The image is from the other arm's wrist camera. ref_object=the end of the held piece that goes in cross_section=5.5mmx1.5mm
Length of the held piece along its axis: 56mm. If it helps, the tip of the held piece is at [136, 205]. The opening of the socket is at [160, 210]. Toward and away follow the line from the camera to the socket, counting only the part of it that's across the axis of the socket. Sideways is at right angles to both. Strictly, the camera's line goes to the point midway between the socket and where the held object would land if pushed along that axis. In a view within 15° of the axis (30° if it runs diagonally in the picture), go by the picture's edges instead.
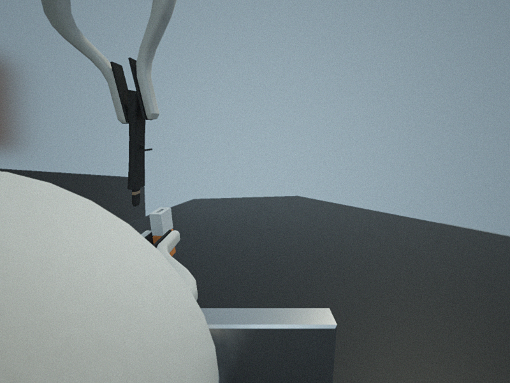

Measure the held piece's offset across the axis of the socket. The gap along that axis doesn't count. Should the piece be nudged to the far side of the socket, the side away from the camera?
No
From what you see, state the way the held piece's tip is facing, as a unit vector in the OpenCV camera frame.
[-0.16, 0.95, 0.28]
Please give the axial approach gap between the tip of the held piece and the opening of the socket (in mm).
1 mm
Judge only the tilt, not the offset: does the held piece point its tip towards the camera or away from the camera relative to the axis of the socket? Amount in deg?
Away, 6 degrees
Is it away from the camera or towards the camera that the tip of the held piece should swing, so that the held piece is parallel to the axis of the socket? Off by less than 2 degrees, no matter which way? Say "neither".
Towards
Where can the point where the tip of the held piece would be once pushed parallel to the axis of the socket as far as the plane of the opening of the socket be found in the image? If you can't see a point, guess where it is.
[136, 206]
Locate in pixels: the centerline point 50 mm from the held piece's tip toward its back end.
[137, 105]
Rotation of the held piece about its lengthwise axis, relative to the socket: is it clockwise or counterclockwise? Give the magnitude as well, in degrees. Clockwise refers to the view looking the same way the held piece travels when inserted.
Unclear from this view: probably between 33 degrees clockwise and 7 degrees counterclockwise. I'd look again from closer, or from another side.
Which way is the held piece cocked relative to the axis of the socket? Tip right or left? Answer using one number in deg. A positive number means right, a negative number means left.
-8
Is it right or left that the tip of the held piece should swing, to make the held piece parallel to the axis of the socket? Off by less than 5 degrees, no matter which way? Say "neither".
Right
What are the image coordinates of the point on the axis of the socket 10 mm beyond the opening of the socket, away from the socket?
[158, 191]
